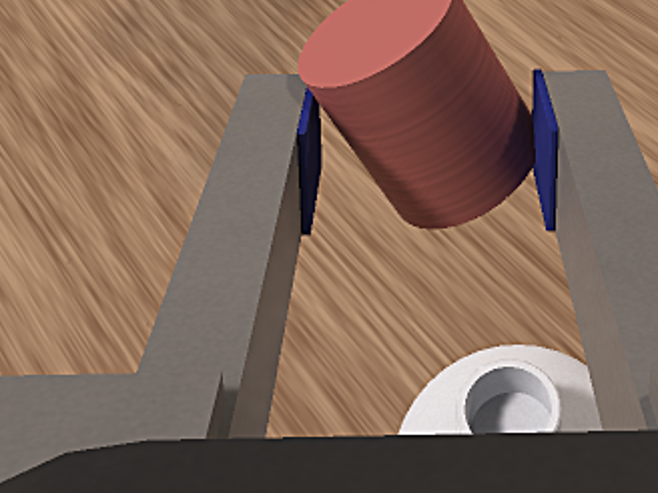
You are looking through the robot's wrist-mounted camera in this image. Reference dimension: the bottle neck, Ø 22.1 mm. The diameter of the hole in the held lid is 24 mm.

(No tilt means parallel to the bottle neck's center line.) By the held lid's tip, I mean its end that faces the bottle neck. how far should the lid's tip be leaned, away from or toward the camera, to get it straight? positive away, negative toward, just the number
+15.1°
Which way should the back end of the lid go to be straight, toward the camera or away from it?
Toward the camera, by 15.1°.
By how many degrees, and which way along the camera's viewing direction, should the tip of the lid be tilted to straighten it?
15.1° away from the camera
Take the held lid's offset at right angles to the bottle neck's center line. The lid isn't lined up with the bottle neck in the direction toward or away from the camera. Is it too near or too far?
Too far
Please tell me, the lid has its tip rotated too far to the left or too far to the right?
Too far to the right.
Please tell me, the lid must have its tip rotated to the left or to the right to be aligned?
To the left.
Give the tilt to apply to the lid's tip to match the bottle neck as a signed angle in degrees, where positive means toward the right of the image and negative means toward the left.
-19.7°
